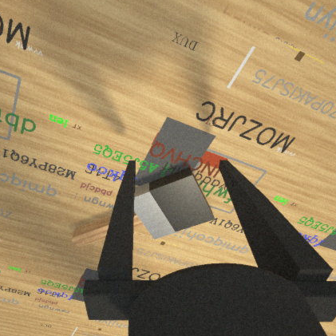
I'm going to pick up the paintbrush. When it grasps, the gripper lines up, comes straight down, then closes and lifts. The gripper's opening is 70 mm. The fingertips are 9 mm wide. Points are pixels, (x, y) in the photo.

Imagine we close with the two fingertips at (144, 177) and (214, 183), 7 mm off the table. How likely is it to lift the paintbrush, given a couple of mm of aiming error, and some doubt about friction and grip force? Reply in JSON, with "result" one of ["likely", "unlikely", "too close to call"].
{"result": "unlikely"}
